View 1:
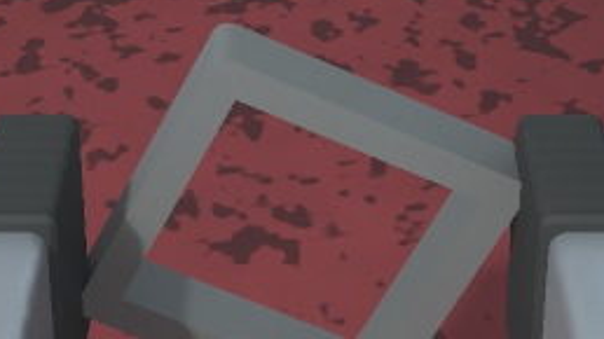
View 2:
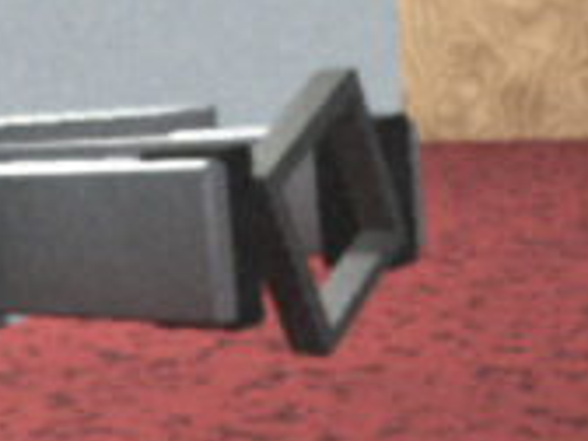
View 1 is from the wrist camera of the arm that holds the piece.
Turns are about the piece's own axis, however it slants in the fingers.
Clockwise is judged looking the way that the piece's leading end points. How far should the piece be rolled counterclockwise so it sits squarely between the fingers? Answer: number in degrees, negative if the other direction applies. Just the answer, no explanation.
26
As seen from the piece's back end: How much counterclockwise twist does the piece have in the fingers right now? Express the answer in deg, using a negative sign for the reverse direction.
-26
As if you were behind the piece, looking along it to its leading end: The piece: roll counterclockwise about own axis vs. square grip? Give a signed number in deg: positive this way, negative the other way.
-26
